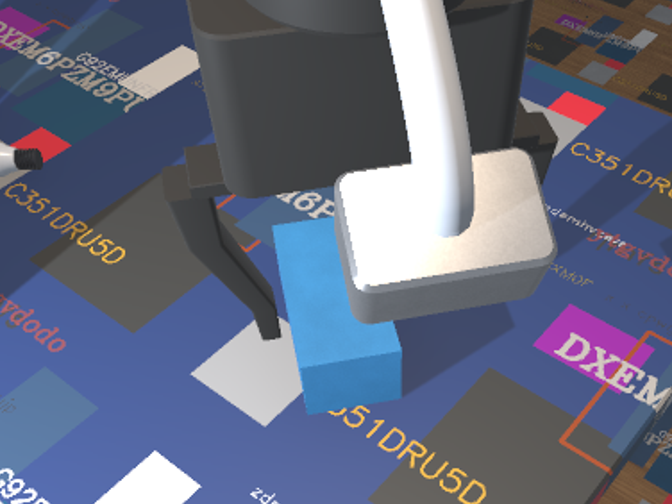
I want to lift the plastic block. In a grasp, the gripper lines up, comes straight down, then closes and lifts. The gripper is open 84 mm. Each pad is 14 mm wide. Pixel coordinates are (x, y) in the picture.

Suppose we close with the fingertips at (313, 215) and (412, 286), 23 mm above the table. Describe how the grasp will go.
It slips out as the fingers close.
